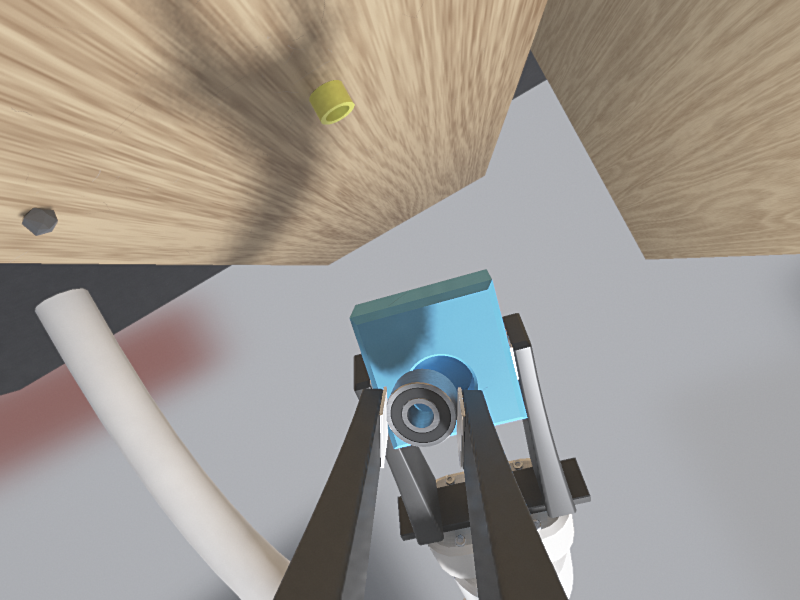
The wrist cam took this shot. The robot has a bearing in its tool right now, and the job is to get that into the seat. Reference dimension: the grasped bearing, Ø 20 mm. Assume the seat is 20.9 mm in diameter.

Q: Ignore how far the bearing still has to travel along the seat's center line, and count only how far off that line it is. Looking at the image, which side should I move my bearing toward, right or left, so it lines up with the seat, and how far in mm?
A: Right, 5.1 mm
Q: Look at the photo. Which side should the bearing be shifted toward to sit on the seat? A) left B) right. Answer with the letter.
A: B
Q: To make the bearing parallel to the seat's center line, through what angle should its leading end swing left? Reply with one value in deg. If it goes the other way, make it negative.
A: 8
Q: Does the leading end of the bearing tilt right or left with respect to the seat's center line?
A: right
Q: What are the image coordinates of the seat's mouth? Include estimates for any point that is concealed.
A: (441, 387)
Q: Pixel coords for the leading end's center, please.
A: (425, 400)
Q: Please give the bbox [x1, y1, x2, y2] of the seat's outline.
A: [408, 356, 474, 417]
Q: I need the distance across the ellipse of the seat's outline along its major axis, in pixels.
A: 67 px
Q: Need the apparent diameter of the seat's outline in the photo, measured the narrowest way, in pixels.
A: 60 px
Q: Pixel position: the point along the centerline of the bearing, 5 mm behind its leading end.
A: (422, 408)
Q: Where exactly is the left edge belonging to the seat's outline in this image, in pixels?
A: (408, 388)
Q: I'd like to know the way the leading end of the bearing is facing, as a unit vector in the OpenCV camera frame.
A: [0.18, -0.27, 0.95]
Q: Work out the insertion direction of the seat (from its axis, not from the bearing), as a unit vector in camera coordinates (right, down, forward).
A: [0.05, -0.28, 0.96]
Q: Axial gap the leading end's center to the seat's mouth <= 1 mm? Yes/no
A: no
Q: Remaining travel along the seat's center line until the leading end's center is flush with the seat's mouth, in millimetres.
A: 8.4 mm
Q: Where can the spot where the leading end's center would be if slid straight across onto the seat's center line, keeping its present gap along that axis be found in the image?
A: (442, 400)
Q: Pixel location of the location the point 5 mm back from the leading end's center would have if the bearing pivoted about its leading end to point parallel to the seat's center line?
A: (425, 408)
